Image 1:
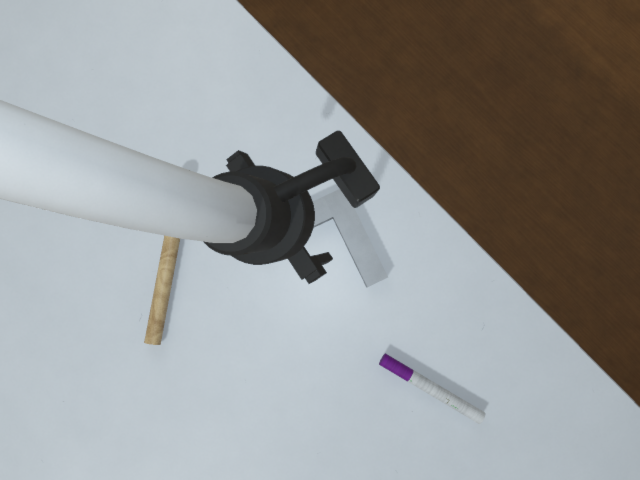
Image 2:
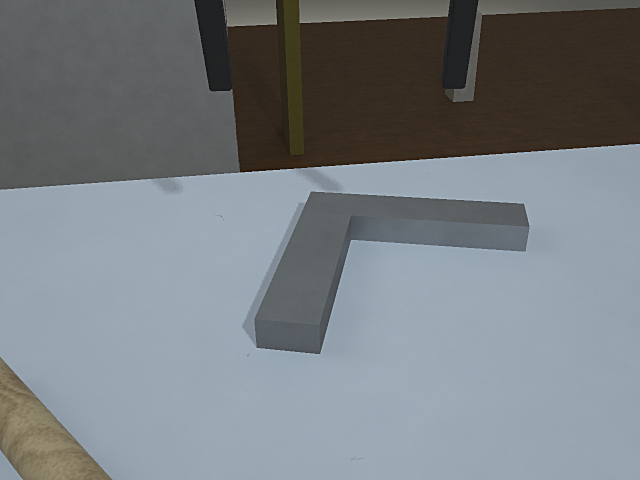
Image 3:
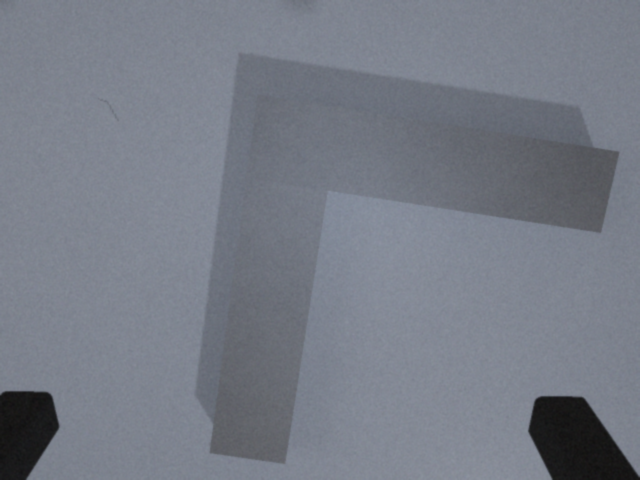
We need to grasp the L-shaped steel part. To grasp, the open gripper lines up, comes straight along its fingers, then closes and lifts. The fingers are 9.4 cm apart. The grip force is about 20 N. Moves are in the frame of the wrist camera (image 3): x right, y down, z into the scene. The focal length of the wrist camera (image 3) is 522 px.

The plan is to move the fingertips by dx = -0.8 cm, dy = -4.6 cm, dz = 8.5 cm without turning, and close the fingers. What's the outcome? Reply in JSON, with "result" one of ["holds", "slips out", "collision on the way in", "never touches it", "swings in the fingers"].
{"result": "collision on the way in"}

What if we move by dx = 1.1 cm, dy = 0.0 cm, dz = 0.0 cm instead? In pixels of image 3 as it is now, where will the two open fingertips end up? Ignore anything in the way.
(113, 410) and (586, 414)

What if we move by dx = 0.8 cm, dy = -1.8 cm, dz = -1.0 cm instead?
(76, 325) and (598, 330)

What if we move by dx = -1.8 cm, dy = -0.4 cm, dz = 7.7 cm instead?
(117, 325) and (388, 328)

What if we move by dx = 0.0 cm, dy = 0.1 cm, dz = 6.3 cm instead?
(156, 350) and (451, 353)

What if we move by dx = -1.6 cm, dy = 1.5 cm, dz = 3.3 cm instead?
(59, 426) and (418, 430)

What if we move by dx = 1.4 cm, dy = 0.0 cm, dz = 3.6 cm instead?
(178, 366) and (529, 369)

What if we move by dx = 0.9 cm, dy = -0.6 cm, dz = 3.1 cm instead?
(151, 348) and (515, 352)

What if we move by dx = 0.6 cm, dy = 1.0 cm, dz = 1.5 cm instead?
(116, 432) and (529, 436)
